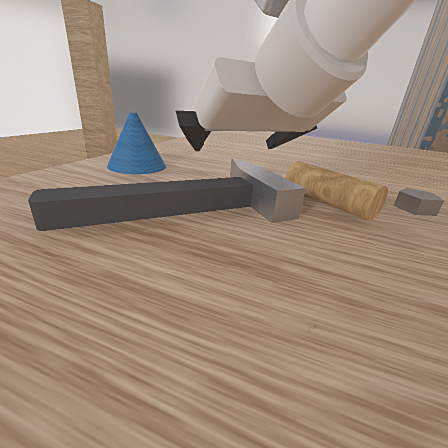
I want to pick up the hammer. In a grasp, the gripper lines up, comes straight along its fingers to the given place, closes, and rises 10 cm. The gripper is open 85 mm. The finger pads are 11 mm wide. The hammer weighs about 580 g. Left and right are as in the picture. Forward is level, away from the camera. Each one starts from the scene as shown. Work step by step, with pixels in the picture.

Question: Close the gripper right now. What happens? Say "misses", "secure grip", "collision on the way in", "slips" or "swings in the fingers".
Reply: Open fingertips: (198, 146) and (266, 145)
Their height above the table: 43 mm
Way in: clear.
Between the pads: nothing. They close 14 mm to the side of it.
Answer: misses

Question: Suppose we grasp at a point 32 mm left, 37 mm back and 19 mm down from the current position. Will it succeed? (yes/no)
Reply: Open fingertips: (158, 172) and (238, 167)
Their height above the table: 24 mm
Way in: a finger hits the hammer at (246, 166).
Answer: no

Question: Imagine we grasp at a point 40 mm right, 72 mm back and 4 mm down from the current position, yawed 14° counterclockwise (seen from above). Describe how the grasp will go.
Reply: Open fingertips: (250, 176) and (311, 164)
Their height above the table: 39 mm
Way in: clear.
Between the pads: nothing. They close 8 mm to the side of it.
Answer: The fingers miss it, and close on air.

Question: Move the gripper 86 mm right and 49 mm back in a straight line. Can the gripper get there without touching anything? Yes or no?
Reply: Path of the gripper's tip: (234, 145) to (330, 162)
Height above the table: 43 mm to 43 mm
Nothing is in the way.
Answer: Yes

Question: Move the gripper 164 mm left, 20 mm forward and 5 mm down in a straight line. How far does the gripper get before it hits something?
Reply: Path of the gripper's tip: (234, 145) to (89, 135)
Height above the table: 43 mm to 38 mm
After 145 mm, a finger hits the cone at (145, 132).
Answer: About 145 mm

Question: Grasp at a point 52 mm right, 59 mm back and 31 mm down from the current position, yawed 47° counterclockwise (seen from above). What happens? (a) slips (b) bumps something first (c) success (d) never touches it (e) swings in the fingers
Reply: Open fingertips: (288, 212) and (291, 182)
Their height above the table: 12 mm
Way in: a finger hits the rod at (325, 169).
Answer: b
